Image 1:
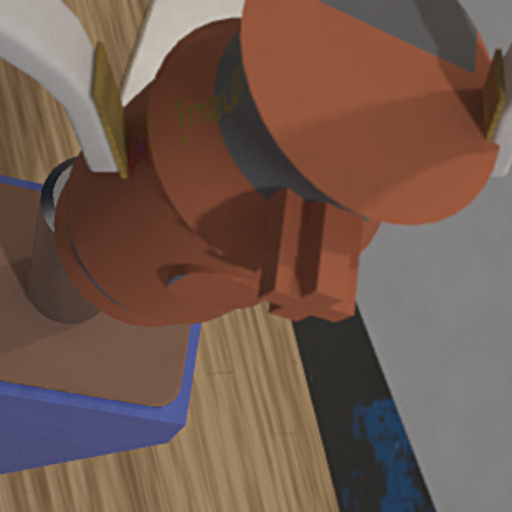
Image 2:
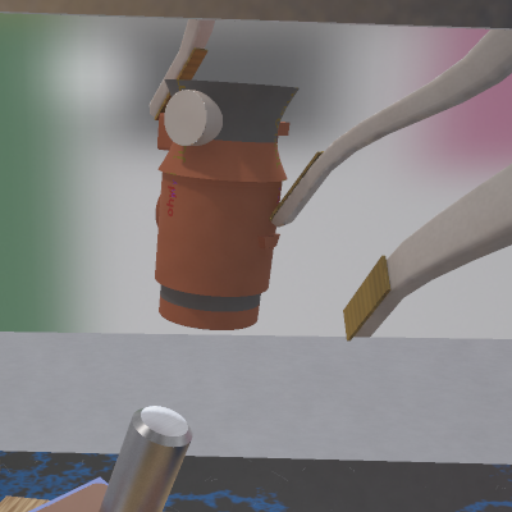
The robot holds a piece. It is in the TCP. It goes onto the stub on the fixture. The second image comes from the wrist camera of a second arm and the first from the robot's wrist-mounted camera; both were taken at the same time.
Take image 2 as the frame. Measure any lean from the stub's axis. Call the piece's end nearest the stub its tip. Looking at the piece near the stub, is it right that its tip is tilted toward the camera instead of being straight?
Yes
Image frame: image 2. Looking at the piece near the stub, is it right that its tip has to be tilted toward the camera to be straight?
No
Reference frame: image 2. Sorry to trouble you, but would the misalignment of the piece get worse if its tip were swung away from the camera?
No
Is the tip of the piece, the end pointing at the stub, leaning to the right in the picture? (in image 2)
Yes
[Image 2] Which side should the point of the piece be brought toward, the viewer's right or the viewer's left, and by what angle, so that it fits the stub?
The viewer's left, 14.6°
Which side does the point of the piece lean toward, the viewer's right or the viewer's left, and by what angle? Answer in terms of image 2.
The viewer's right, 14.6°
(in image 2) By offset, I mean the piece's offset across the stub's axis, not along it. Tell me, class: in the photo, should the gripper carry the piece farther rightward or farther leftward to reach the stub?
It should carry it farther leftward.
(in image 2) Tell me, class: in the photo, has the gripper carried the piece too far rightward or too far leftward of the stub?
It has carried it too far rightward.
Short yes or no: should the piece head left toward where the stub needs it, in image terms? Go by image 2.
Yes
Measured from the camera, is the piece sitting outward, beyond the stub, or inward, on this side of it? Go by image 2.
Outward
